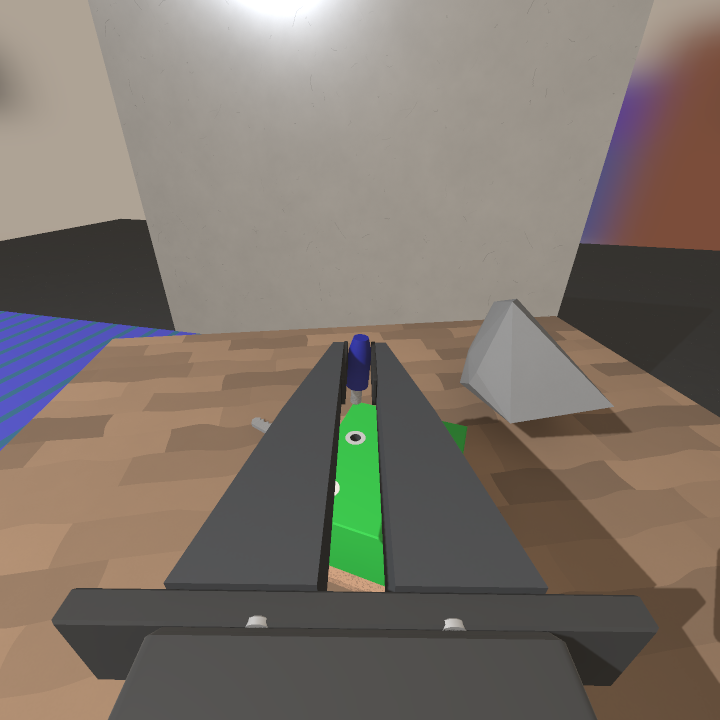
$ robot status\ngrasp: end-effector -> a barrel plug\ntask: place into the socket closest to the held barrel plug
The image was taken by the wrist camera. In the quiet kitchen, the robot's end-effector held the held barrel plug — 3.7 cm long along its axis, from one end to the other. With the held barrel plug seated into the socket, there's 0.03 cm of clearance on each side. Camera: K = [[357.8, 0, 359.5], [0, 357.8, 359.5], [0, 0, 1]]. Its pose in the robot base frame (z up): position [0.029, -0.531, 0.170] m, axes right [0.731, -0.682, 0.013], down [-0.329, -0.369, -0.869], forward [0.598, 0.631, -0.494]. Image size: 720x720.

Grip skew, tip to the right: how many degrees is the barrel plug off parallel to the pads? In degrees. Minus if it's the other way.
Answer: -3
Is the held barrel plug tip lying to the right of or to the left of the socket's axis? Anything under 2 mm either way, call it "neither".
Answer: neither
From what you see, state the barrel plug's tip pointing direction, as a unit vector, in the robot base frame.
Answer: [-0.03, 0.06, -1.00]
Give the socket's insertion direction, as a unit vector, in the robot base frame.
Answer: [0.00, 0.00, -1.00]
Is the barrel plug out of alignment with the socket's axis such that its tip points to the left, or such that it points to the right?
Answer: Left
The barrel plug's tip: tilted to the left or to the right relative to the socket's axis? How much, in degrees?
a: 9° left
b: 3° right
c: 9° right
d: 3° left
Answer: d
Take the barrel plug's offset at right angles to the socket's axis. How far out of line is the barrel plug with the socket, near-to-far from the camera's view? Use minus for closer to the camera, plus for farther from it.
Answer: -2 mm
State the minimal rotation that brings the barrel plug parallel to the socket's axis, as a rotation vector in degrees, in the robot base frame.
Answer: [-3, -2, 0]
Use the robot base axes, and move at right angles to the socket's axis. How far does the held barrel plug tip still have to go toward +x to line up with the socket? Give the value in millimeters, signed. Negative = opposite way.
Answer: 1
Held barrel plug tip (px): (355, 402)
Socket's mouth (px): (355, 437)
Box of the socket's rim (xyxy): [350, 434, 361, 441]
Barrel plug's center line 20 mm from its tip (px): (358, 369)
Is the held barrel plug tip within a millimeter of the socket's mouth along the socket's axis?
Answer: No
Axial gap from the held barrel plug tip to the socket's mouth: 25 mm
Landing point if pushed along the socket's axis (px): (355, 439)
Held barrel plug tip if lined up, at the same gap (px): (355, 400)
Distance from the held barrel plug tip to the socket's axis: 2 mm
